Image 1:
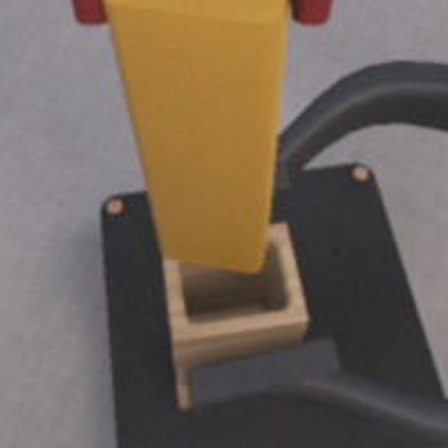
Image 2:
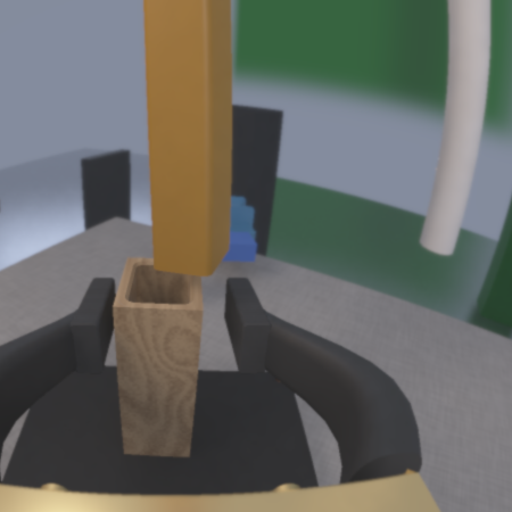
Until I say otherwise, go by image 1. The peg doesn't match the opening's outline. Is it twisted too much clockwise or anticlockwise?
clockwise
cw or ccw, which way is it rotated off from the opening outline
cw
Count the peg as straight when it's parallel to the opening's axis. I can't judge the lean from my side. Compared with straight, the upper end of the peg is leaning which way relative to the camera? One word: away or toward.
toward
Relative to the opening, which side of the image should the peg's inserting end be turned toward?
Left
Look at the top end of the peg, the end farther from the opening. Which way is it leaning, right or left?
Left
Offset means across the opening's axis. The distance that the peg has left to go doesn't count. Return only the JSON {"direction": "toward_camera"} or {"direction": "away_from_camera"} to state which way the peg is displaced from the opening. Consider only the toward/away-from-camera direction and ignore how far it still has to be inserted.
{"direction": "away_from_camera"}
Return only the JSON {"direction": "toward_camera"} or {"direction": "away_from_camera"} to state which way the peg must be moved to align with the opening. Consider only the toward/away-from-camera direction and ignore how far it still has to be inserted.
{"direction": "toward_camera"}
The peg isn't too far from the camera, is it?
Yes, it is.
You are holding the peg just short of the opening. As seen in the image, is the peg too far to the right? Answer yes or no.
No
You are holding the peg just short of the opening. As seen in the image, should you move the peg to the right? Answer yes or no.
Yes
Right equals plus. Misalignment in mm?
-5 mm
